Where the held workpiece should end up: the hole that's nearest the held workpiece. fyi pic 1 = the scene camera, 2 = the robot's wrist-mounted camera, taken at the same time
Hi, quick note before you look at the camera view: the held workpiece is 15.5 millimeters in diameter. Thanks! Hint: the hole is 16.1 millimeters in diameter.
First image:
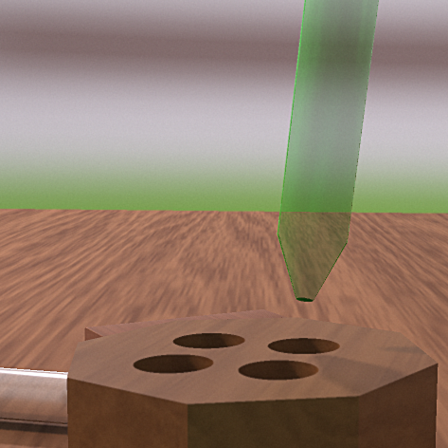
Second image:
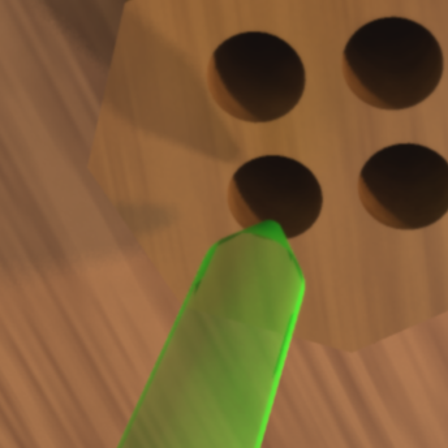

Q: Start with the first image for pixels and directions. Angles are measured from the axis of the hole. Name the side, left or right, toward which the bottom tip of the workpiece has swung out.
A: left
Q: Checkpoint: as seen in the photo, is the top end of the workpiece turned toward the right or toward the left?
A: right
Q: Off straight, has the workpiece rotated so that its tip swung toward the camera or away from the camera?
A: Away from the camera
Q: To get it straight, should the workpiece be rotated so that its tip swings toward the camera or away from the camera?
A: Toward the camera
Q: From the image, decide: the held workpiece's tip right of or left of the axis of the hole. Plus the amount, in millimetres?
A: 0.0 mm
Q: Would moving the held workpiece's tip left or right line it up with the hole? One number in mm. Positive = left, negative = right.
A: 0.0
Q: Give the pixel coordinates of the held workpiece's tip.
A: (304, 299)
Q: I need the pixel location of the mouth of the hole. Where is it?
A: (303, 345)
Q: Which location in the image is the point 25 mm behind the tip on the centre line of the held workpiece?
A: (318, 188)
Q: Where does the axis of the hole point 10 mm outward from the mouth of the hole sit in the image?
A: (304, 301)
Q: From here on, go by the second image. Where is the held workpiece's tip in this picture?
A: (270, 231)
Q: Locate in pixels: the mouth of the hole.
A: (274, 198)
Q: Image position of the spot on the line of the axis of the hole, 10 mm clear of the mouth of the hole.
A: (270, 229)
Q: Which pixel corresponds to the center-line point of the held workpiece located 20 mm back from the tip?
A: (243, 303)
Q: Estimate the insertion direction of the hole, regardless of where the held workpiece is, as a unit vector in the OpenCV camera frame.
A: [0.10, -0.31, 0.95]
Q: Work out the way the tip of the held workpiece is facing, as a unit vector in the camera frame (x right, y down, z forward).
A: [0.22, -0.29, 0.93]
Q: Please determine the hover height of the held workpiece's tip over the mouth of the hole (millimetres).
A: 10.4
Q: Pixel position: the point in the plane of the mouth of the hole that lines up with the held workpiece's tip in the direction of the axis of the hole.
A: (274, 198)
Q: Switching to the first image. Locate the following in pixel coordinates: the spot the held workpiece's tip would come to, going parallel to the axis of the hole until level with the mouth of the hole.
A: (304, 345)
